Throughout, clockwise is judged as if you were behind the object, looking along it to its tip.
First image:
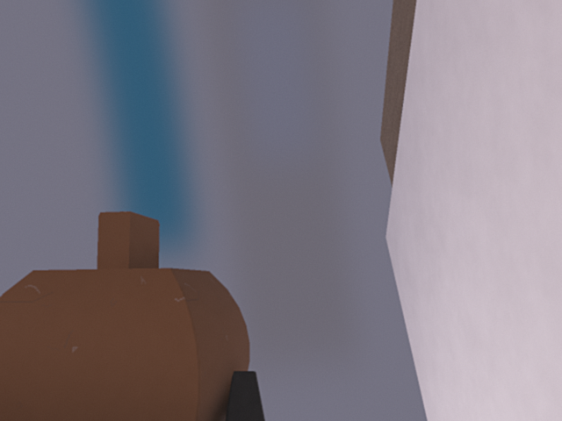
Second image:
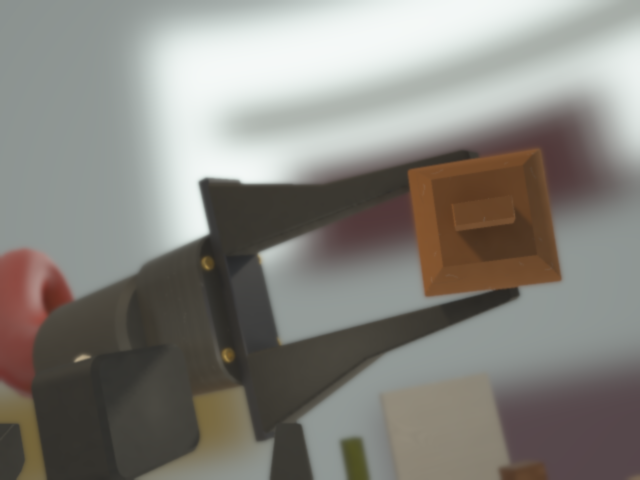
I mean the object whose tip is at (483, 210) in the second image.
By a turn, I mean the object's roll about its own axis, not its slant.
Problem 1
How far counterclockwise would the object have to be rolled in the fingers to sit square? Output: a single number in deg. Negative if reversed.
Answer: -8

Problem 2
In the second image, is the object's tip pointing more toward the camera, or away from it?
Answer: Toward
